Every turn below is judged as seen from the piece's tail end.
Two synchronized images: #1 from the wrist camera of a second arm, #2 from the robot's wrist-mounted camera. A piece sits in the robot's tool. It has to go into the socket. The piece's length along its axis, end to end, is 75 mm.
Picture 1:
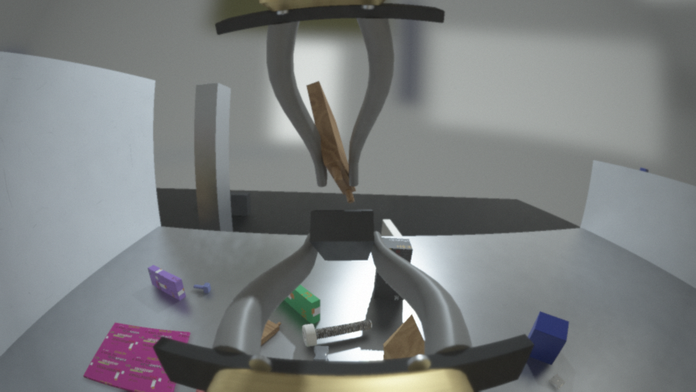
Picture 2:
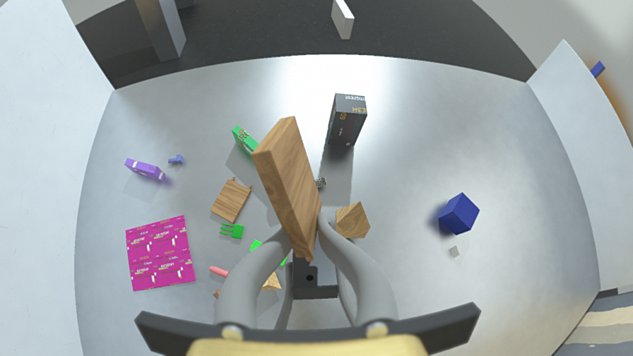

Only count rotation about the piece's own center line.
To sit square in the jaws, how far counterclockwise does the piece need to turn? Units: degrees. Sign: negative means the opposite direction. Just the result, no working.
10

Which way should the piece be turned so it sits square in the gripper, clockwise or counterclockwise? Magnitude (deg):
counterclockwise, 10°
